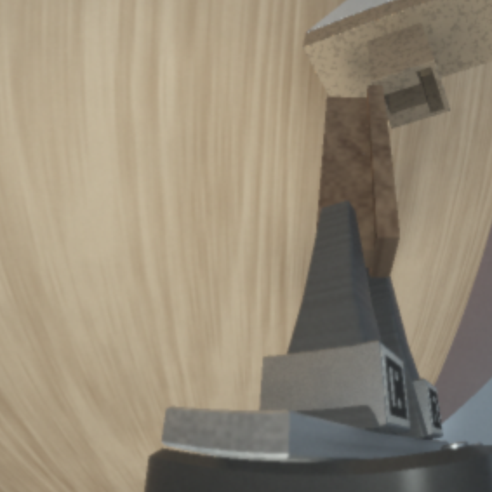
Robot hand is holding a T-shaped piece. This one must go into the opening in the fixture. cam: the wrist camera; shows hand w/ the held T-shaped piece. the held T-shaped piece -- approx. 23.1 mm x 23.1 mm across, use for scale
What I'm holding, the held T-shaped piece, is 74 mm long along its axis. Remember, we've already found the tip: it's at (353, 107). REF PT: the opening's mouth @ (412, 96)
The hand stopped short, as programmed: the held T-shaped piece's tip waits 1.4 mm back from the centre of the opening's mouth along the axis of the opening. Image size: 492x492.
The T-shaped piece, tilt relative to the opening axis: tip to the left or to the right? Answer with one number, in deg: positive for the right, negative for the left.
-0.8
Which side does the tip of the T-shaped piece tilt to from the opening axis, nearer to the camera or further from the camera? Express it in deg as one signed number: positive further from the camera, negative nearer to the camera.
1.0
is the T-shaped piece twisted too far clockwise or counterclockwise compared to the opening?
clockwise
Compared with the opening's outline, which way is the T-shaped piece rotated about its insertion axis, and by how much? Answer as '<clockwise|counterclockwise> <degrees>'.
clockwise 24.0
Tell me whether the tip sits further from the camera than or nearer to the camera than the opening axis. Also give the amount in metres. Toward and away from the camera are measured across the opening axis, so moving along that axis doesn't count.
0.0012 m further
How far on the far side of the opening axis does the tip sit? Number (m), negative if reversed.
0.0012
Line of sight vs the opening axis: 36.9 degrees
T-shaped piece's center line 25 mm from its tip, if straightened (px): (353, 147)
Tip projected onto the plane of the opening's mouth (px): (353, 105)
